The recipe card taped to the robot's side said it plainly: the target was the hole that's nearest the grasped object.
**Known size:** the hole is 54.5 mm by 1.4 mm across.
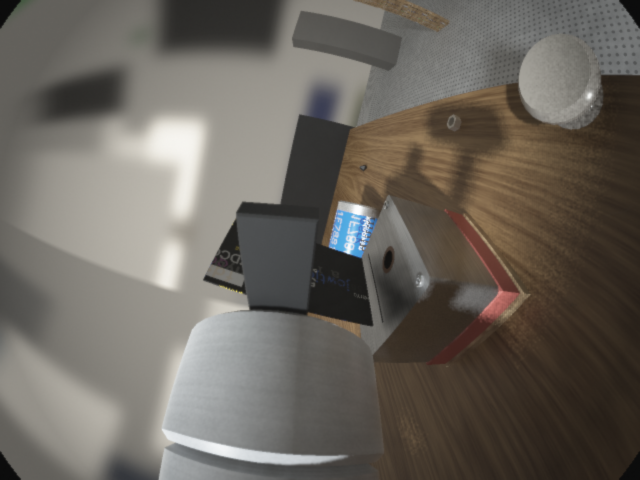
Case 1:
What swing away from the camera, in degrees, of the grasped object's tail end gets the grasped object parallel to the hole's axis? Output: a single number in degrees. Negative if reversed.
6
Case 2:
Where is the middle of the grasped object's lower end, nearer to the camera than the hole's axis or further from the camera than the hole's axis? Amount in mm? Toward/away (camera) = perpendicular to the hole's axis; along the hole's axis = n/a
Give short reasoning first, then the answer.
Tip at (367, 288), hole at (375, 283)
Gap along the axis ≈ 3.4 mm
Pushed straight in, it lands at (372, 289)
Its miss has a component of 1.7 px further from the camera
Scale that way ≈ 0.63 px/mm
Offset = 1.7 / 0.63 = 2.7 mm
Answer: 2.7 mm further
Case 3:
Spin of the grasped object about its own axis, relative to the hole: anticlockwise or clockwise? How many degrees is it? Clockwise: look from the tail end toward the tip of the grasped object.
0°
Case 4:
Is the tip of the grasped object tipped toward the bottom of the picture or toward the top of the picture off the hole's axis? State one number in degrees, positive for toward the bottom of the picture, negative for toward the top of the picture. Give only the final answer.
6
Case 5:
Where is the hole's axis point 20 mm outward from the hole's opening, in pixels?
(342, 278)
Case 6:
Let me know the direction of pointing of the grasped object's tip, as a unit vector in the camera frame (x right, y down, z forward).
[0.93, 0.31, 0.21]
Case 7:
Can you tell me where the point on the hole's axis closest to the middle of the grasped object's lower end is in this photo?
(369, 283)
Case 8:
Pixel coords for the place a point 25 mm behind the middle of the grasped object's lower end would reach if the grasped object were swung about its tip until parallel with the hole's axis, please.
(326, 281)
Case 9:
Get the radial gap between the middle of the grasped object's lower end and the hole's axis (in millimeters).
4.2
